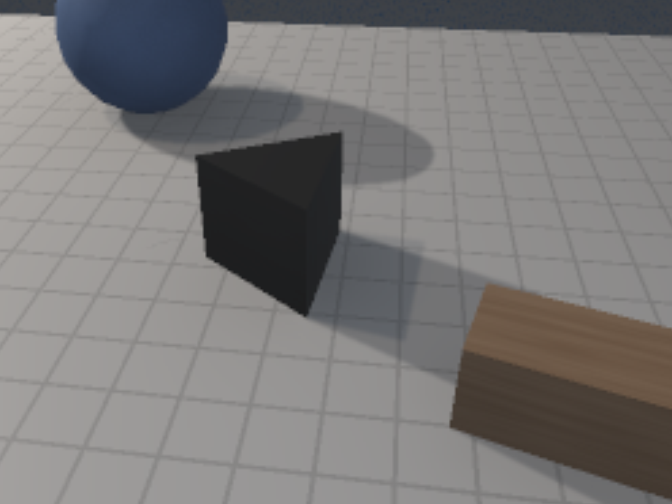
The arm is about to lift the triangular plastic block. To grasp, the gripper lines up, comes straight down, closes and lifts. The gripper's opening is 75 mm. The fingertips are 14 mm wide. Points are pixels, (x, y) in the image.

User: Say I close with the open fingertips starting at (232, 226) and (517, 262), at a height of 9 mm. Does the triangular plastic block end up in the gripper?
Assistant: No
